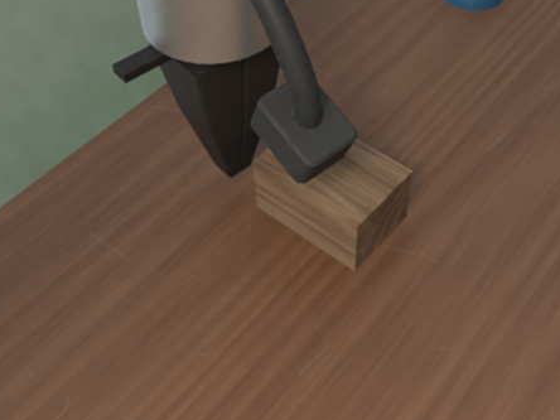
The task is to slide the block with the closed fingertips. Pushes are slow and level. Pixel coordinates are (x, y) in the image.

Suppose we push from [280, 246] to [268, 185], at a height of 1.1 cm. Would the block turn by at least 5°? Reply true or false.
true
